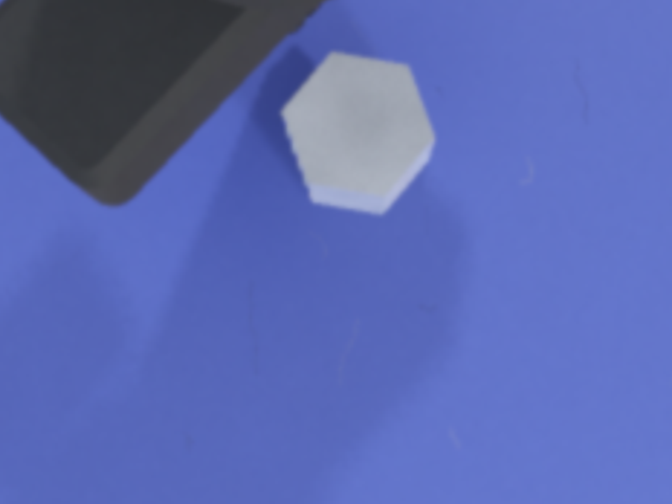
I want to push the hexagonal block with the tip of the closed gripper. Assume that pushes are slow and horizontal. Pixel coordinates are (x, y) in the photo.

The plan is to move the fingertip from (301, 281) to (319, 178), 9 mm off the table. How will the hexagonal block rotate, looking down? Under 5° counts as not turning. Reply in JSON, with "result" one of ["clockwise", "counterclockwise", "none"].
{"result": "clockwise"}
